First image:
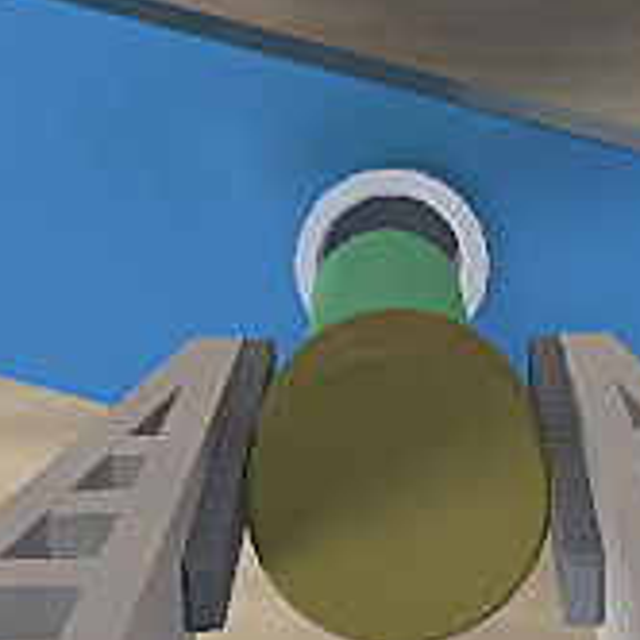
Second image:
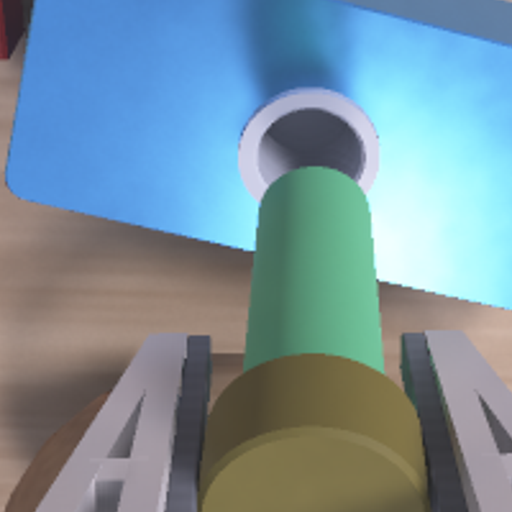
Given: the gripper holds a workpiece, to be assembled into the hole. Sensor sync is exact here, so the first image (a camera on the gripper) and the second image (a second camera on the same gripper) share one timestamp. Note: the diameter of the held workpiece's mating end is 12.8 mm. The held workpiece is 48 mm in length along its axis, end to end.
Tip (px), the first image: [386, 304]
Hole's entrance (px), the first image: [391, 265]
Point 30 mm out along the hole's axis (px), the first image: [383, 351]
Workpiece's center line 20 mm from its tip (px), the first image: [391, 369]
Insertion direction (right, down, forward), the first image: [-0.01, -0.06, 1.00]
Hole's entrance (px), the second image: [309, 159]
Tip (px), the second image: [314, 217]
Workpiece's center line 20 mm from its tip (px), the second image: [313, 317]
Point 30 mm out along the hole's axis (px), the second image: [318, 289]
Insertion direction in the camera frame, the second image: [-0.01, -0.47, 0.88]
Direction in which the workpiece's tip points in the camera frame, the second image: [0.03, -0.47, 0.88]
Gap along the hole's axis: 14.9 mm
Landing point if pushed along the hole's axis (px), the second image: [310, 158]
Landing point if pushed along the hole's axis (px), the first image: [390, 265]
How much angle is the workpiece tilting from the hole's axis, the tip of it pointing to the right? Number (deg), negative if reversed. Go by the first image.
-2
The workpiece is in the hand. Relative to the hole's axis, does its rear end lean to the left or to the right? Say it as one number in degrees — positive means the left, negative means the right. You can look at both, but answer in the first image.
-2
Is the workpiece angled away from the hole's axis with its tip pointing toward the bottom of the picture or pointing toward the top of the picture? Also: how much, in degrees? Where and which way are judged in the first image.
0°
